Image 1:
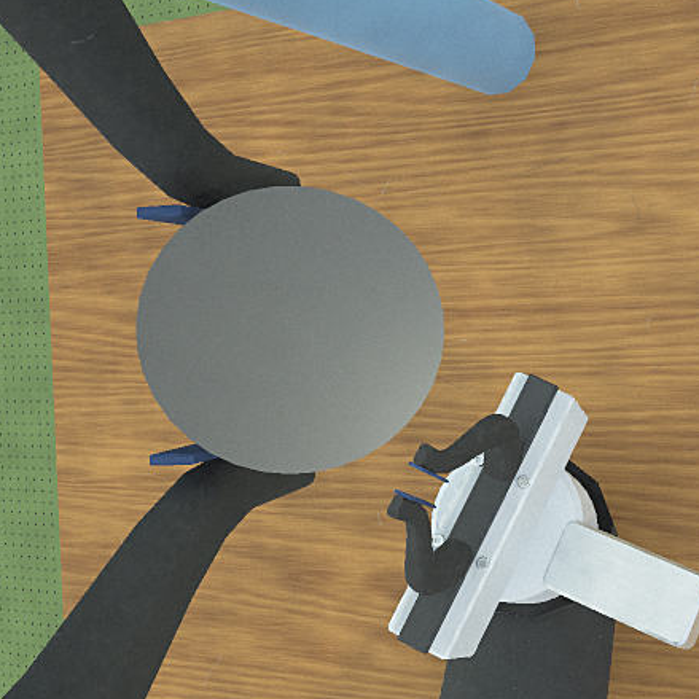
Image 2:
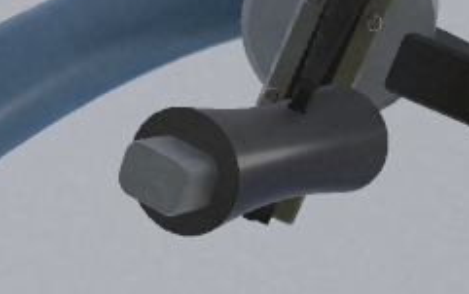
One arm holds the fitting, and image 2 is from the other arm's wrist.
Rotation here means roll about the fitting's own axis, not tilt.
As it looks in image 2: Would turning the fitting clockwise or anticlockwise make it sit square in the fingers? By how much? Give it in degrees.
6° clockwise
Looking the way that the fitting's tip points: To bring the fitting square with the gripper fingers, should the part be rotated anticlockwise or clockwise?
Anticlockwise
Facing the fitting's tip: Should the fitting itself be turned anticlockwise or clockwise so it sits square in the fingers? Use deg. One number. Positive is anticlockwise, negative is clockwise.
-6
